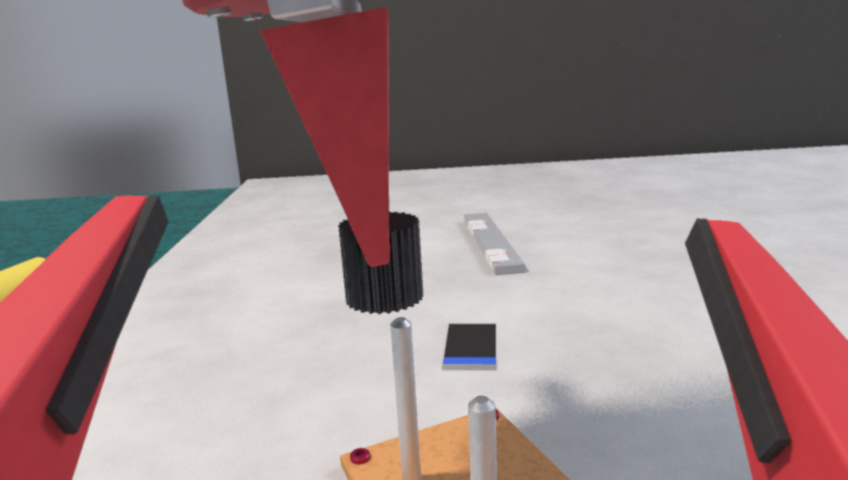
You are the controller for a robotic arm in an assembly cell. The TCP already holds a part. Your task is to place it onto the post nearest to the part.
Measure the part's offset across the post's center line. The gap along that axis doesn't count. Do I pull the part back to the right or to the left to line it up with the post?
right

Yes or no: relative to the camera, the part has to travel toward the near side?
No

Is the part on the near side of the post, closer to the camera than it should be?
Yes

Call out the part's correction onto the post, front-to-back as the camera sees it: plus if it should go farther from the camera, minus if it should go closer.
+4.7 mm
